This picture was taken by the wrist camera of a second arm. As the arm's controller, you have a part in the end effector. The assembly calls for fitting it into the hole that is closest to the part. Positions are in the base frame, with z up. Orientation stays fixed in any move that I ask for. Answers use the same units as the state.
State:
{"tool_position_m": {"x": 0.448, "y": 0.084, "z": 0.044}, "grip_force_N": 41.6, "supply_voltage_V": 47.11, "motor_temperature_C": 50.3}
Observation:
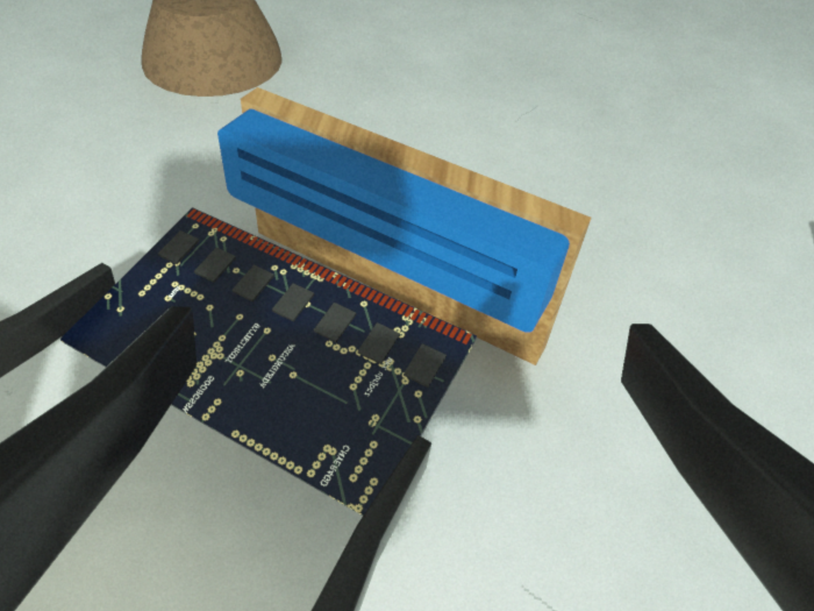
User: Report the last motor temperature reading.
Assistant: 50.3 C
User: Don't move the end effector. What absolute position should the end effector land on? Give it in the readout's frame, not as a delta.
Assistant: {"x": 0.448, "y": 0.084, "z": 0.044}
